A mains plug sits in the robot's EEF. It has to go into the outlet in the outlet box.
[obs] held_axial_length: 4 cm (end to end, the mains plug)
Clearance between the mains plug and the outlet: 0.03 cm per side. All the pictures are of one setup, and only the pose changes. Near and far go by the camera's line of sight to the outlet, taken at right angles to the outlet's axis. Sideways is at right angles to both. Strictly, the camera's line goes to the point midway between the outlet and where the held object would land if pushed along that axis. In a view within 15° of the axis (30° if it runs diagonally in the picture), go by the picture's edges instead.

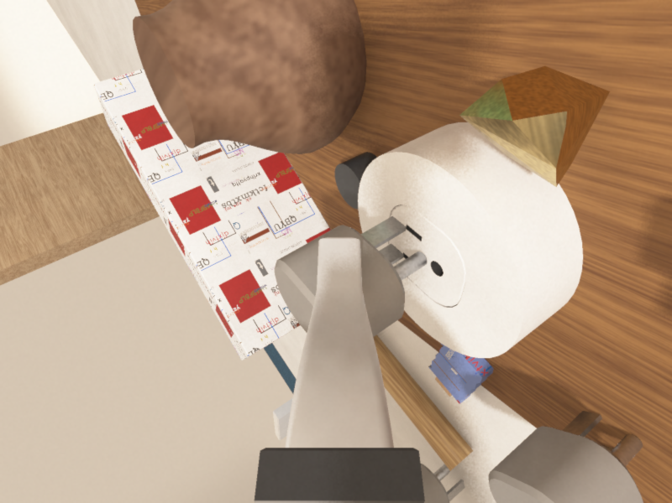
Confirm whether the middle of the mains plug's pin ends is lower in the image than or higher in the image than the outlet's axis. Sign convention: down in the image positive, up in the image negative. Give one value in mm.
-4.9

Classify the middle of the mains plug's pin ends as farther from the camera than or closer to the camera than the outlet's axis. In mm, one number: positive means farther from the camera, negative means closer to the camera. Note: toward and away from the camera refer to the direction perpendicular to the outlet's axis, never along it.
2.8

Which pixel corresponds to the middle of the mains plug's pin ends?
[409, 246]

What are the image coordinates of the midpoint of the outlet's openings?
[423, 257]

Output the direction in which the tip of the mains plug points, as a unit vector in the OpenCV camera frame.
[0.81, -0.47, 0.36]

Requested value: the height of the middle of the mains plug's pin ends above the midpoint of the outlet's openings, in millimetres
0.4

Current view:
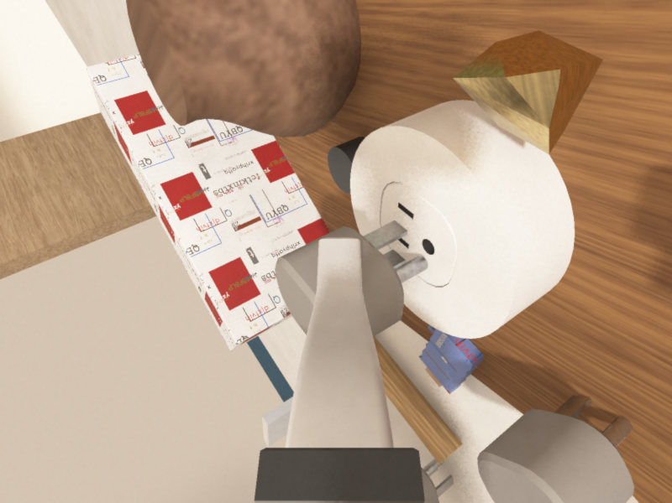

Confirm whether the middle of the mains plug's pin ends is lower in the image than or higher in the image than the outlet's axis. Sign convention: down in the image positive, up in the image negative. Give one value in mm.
3.6

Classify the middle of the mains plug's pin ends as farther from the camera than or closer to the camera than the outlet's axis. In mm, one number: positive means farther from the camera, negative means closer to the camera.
5.3

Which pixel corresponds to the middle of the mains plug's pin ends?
[411, 250]

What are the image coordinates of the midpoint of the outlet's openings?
[414, 235]

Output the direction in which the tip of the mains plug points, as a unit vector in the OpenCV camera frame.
[0.83, -0.42, 0.37]

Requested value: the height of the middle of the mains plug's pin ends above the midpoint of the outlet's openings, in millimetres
0.5

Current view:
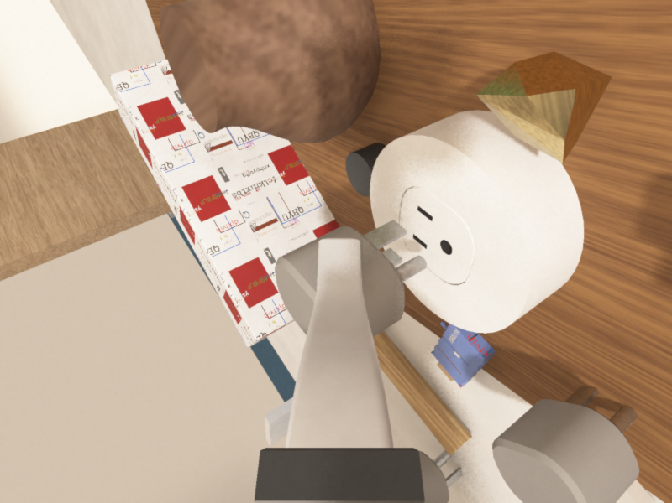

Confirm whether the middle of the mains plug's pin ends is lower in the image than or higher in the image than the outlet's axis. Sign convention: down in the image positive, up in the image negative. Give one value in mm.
0.0

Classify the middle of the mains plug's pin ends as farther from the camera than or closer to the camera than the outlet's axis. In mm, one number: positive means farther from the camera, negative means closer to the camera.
0.0

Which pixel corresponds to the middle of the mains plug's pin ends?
[409, 250]

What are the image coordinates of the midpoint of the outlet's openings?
[433, 236]

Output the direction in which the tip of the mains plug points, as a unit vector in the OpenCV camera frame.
[0.81, -0.43, 0.40]

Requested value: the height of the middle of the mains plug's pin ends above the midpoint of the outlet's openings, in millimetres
10.2

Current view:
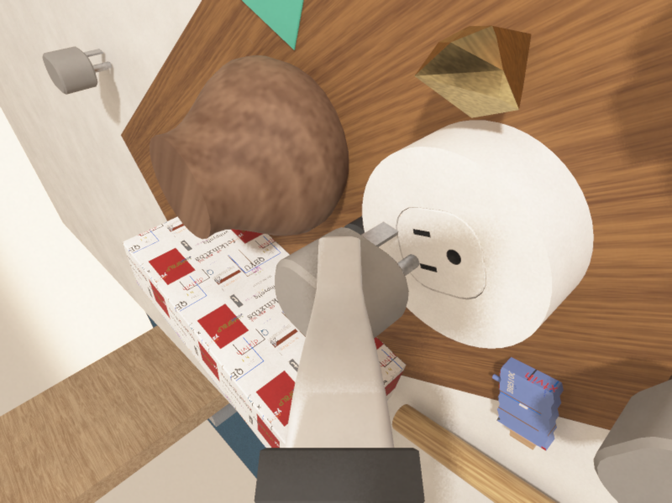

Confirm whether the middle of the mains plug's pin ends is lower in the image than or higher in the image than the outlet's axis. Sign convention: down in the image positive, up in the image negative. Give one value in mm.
-7.7

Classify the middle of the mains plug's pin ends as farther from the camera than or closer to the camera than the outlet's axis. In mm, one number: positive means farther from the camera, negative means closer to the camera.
8.9

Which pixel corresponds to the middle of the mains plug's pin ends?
[400, 250]

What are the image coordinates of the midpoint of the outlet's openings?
[437, 253]

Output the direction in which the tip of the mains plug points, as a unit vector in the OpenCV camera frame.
[0.71, -0.43, 0.56]

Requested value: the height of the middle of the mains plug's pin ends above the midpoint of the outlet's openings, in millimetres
4.2

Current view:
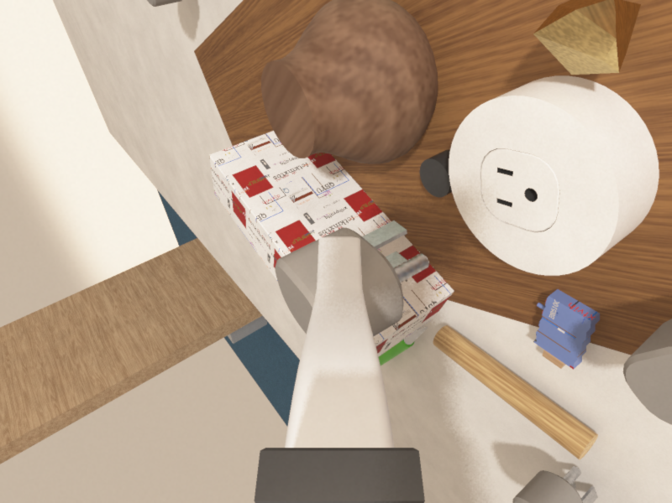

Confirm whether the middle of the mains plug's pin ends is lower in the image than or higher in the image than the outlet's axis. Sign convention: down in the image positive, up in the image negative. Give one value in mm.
-0.7

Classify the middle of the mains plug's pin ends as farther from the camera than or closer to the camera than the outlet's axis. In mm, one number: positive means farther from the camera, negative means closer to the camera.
-2.4

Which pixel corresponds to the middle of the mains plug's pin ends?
[412, 250]

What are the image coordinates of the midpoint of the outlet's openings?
[516, 190]

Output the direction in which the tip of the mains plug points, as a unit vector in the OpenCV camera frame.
[0.84, -0.43, 0.34]

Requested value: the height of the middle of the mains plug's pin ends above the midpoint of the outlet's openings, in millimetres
53.0

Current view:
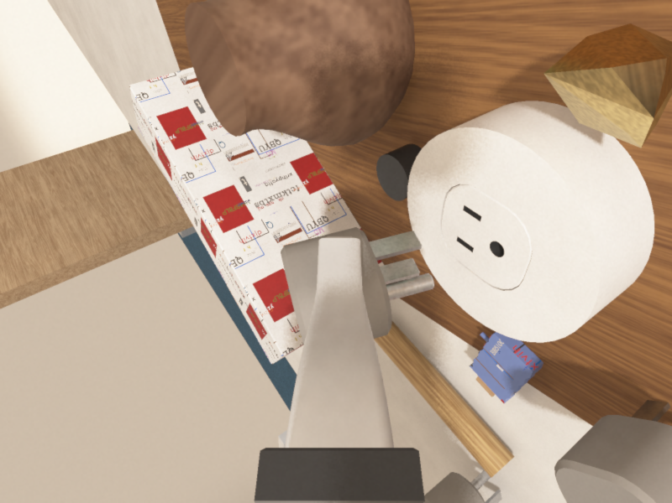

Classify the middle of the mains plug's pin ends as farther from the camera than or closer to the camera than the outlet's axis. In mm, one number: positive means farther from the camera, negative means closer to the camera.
6.6

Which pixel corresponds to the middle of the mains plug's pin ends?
[423, 265]

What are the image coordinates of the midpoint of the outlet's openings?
[481, 238]

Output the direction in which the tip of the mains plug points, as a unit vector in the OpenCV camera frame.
[0.96, -0.25, 0.10]

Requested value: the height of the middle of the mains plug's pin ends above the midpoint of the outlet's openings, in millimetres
18.0

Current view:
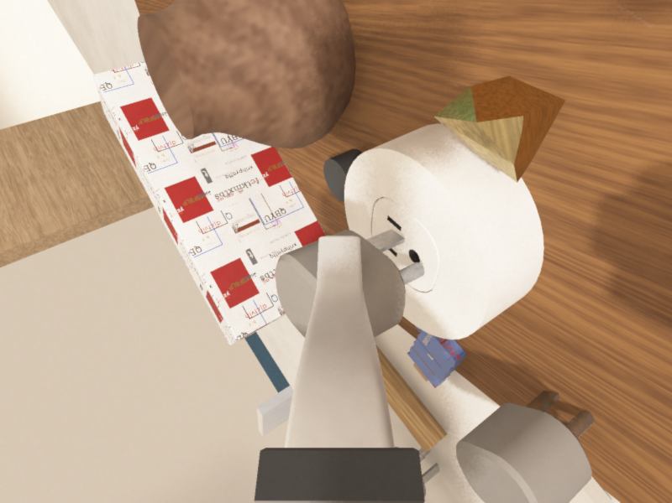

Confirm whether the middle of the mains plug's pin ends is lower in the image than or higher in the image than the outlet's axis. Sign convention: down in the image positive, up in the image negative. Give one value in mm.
4.5

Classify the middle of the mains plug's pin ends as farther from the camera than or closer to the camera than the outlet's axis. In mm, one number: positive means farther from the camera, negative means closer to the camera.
-4.1

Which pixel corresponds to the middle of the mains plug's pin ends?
[407, 259]

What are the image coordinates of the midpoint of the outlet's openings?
[402, 245]

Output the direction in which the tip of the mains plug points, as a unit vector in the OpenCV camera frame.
[0.80, -0.33, 0.50]

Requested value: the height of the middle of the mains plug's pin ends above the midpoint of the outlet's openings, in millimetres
3.4

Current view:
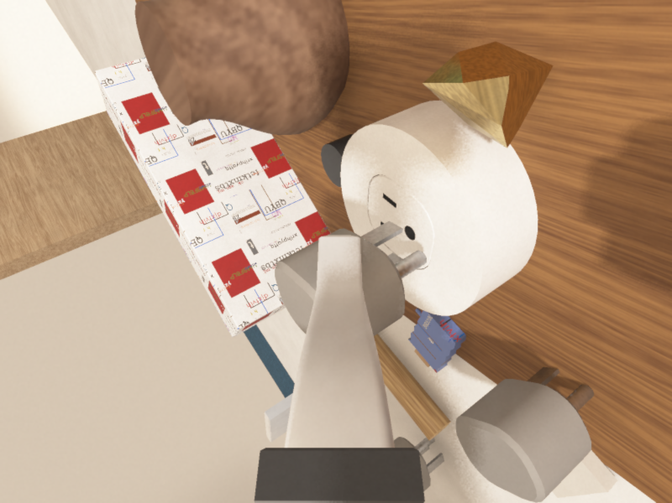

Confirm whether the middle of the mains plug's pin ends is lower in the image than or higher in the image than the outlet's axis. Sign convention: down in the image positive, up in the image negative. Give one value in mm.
9.0

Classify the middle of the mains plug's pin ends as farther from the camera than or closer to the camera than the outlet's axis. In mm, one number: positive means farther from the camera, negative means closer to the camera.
-7.8

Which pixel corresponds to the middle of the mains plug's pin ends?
[409, 248]

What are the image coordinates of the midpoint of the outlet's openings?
[398, 223]

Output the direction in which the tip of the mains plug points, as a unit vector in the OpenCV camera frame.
[0.81, -0.45, 0.39]

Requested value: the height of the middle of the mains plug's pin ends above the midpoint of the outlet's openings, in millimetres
5.9
